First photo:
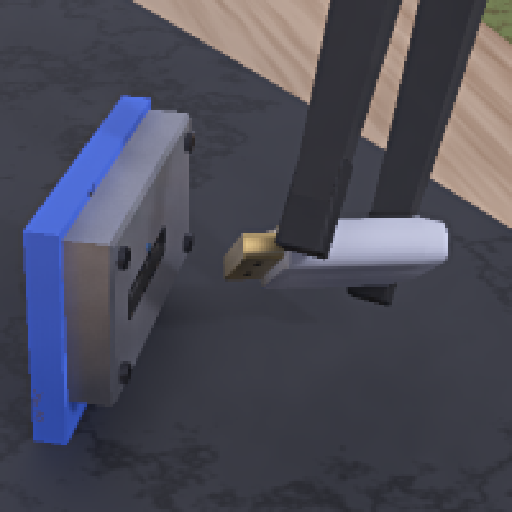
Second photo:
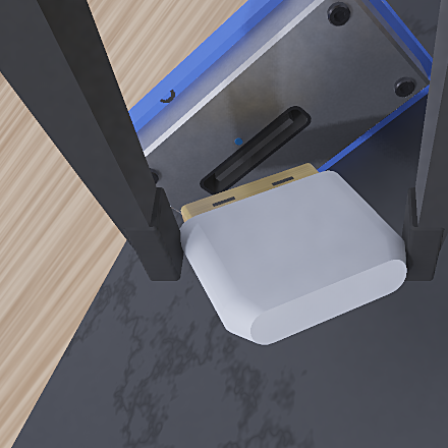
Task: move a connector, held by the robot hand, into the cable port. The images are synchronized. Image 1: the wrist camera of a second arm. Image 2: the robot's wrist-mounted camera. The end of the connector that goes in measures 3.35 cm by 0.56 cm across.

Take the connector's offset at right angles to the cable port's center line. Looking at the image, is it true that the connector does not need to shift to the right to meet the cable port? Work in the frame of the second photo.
No
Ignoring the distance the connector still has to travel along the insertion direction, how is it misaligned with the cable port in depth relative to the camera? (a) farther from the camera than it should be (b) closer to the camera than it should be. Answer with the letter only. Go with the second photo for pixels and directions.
b
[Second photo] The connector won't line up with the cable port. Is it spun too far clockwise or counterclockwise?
It's spun 36° too far clockwise.
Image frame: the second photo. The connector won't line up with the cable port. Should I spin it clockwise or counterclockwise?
Spin it 36° counterclockwise.
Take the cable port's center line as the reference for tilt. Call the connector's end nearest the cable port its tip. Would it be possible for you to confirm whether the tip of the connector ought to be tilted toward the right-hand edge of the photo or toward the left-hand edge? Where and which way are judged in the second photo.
It ought to be tilted toward the right-hand edge.
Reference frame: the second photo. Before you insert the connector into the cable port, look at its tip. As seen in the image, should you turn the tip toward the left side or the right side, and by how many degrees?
The right side, 15 degrees
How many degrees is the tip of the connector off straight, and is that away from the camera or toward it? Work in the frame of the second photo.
10°, away from the camera
